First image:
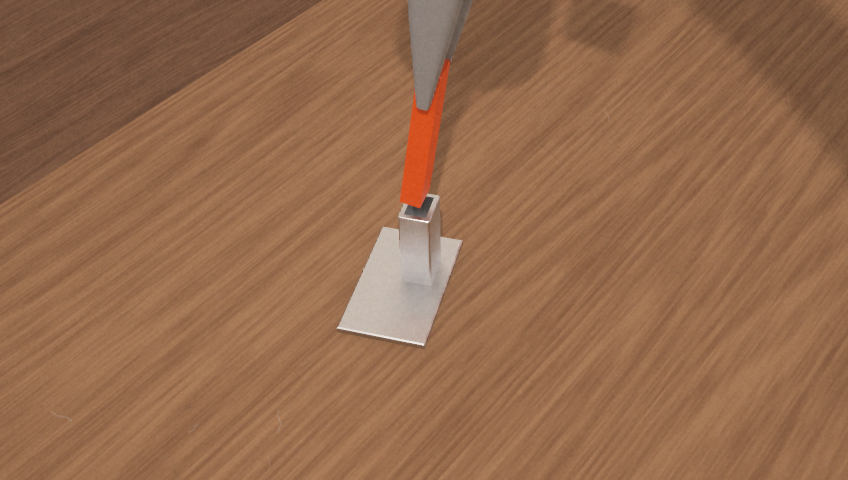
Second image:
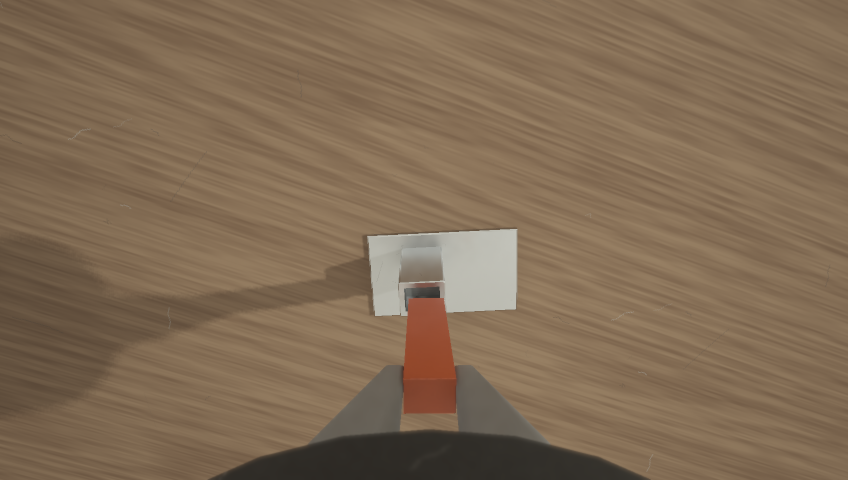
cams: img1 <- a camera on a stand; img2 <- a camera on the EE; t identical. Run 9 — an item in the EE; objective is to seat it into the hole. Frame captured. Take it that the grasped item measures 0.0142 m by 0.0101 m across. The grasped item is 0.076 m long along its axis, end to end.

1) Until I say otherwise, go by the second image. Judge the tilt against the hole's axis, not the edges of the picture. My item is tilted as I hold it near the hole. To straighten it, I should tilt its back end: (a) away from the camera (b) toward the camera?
a
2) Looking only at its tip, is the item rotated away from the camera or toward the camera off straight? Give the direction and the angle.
Away from the camera, 8.3°
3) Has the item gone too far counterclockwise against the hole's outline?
No
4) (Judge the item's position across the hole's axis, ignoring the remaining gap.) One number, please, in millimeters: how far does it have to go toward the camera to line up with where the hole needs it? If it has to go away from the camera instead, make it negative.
+1.4 mm
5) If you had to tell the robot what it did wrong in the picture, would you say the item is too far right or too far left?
I'd say it's too far right.
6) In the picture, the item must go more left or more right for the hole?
More left
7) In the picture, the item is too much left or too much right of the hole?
Too much right
